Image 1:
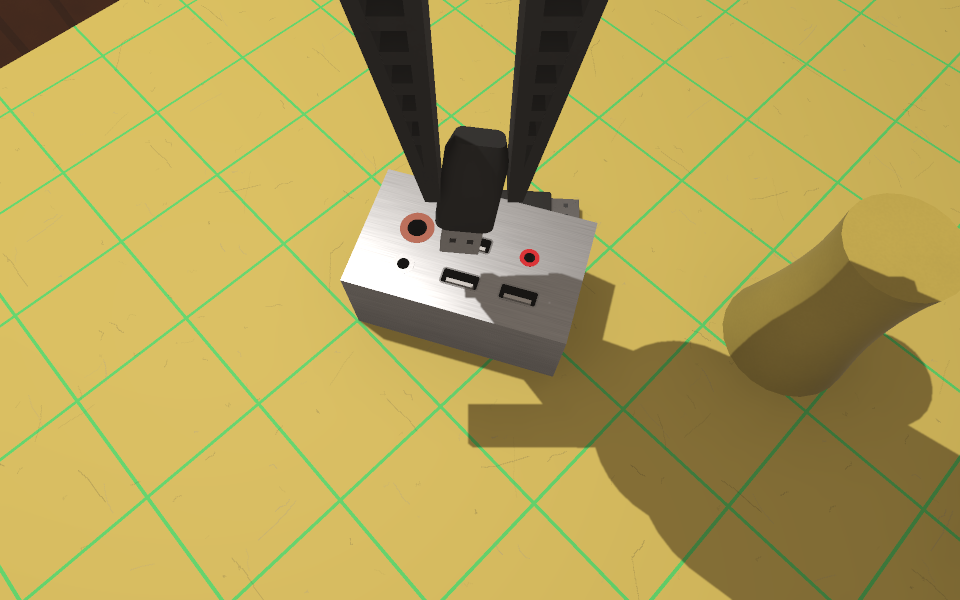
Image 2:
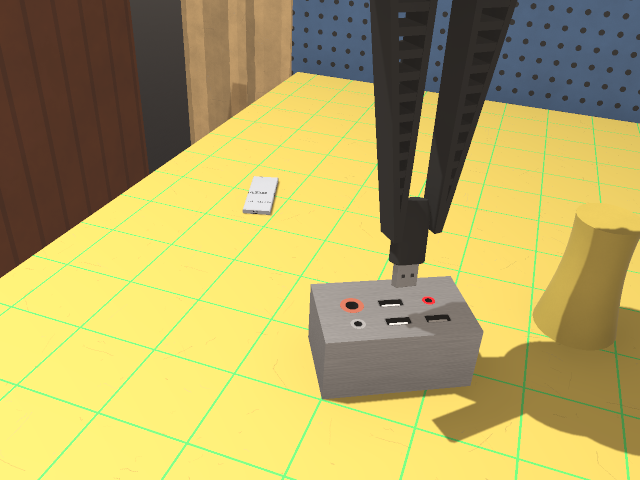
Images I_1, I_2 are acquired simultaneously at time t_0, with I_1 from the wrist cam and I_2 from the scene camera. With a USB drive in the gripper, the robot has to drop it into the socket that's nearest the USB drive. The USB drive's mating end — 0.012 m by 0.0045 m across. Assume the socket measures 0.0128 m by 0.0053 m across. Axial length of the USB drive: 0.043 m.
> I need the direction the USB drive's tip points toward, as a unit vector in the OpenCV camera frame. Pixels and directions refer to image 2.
[-0.07, 0.96, 0.27]
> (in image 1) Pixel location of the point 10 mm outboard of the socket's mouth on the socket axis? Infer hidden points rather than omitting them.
[459, 266]
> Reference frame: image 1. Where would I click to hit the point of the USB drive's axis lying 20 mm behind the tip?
[468, 201]
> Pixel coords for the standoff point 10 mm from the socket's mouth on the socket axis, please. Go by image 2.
[400, 305]
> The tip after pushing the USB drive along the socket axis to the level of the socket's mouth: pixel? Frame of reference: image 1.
[460, 279]
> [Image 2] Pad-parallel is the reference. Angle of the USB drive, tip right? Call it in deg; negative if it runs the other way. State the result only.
-9
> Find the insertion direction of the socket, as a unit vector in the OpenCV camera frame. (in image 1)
[0.00, 0.40, 0.92]
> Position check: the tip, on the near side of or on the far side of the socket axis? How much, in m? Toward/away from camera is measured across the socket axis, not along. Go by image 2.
0.000 m
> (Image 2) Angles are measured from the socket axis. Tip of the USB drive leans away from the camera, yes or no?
No
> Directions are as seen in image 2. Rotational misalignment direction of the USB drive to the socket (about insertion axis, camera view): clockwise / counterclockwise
counterclockwise
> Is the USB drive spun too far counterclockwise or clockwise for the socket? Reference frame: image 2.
Counterclockwise
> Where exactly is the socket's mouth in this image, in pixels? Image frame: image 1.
[460, 279]
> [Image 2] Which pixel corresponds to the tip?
[403, 285]
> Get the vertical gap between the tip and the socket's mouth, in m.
0.022
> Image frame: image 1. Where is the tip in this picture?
[458, 248]
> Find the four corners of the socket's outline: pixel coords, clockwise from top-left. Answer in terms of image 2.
[384, 318], [409, 316], [412, 323], [387, 325]
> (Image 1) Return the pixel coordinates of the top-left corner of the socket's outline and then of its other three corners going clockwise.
[444, 267], [480, 277], [475, 290], [440, 280]
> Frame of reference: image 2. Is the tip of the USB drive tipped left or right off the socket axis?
Right
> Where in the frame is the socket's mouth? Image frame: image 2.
[398, 321]
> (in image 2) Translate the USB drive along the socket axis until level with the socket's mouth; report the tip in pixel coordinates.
[398, 321]
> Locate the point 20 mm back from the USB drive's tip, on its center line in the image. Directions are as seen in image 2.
[408, 245]
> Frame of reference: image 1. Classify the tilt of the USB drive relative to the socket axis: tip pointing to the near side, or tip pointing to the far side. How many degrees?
13 deg to the near side
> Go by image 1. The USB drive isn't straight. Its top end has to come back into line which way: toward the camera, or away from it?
toward
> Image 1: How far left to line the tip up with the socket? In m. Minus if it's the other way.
0.000
